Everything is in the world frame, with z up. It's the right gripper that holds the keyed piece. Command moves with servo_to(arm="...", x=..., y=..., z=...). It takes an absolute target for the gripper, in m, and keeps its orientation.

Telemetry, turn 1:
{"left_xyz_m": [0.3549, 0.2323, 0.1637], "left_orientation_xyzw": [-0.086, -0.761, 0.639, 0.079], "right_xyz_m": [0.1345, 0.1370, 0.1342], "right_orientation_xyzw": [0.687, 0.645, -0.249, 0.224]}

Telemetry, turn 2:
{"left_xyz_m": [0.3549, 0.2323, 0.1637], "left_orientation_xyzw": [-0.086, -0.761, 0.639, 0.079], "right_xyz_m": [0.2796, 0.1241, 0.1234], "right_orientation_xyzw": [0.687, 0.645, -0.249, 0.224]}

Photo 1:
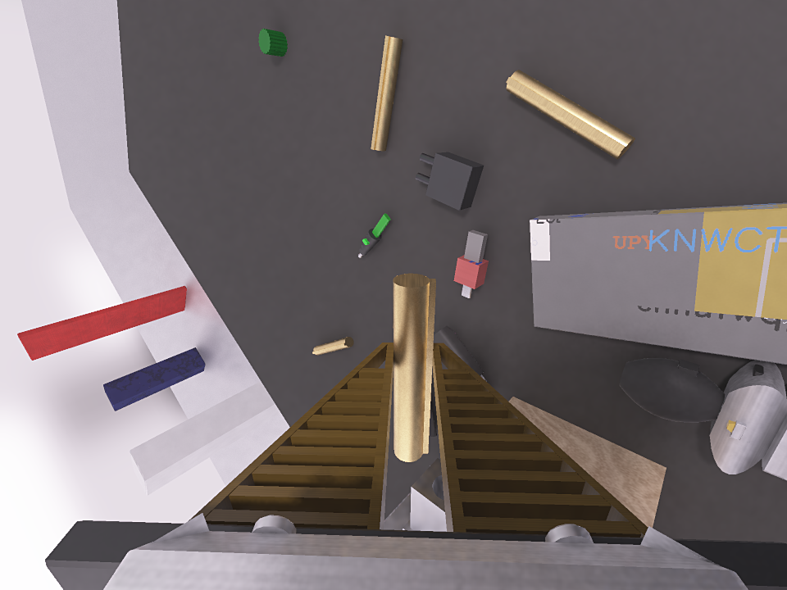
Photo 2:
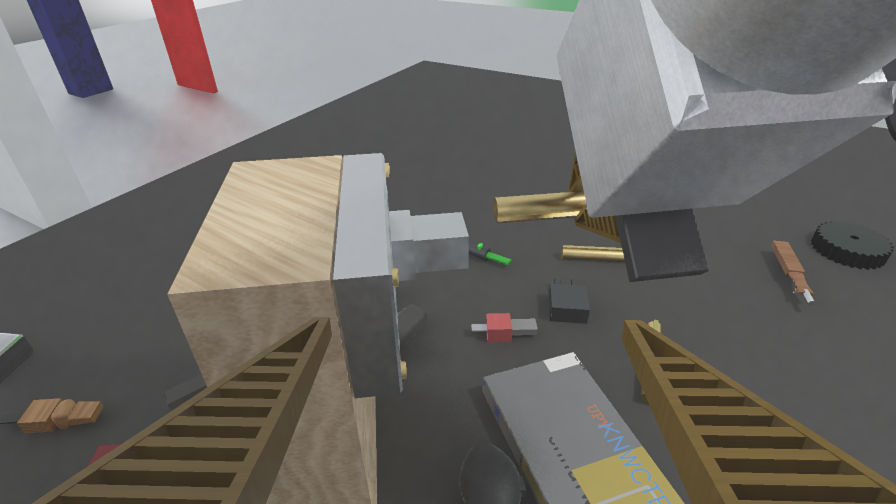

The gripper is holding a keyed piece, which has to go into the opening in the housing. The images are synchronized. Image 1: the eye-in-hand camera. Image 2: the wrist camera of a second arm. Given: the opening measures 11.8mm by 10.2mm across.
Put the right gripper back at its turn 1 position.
servo_to(arm="right", x=0.1345, y=0.1370, z=0.1342)
